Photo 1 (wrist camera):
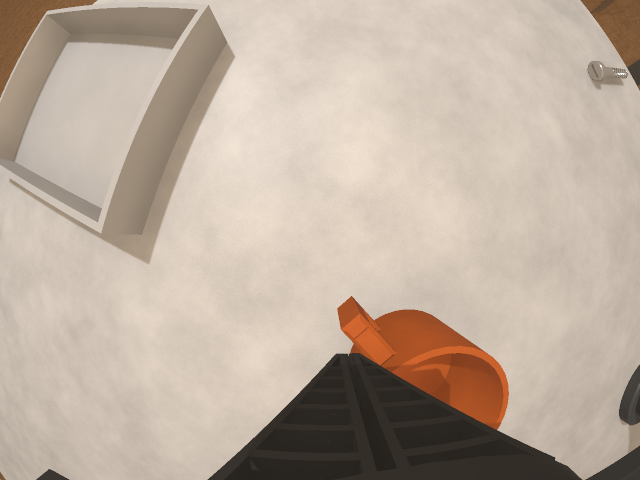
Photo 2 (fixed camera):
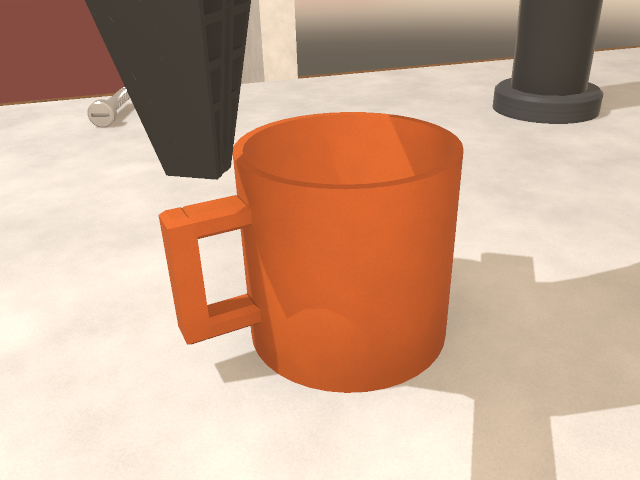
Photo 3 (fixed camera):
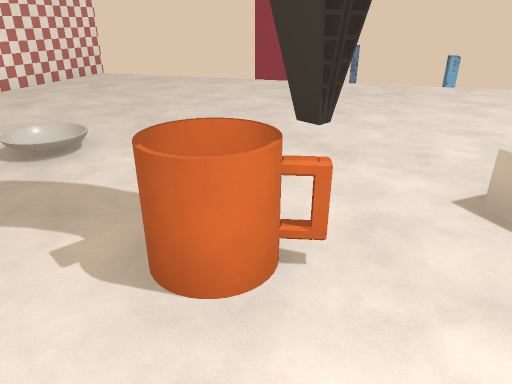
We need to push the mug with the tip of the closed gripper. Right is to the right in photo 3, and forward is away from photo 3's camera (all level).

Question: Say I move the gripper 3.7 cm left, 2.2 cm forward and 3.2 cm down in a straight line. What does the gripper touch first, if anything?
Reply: The mug
